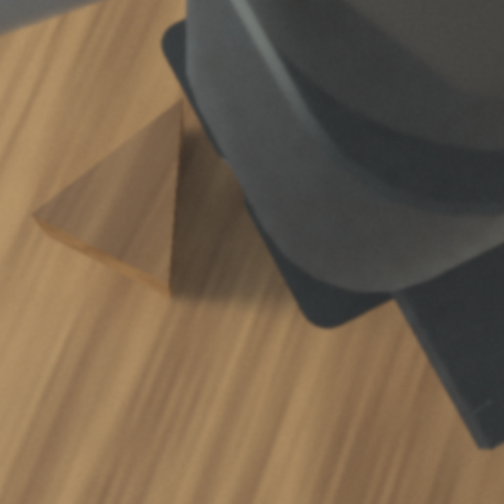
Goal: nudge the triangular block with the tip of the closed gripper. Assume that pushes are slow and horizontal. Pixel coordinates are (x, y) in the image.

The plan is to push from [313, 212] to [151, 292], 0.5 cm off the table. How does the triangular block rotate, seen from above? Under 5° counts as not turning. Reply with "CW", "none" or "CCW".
CW
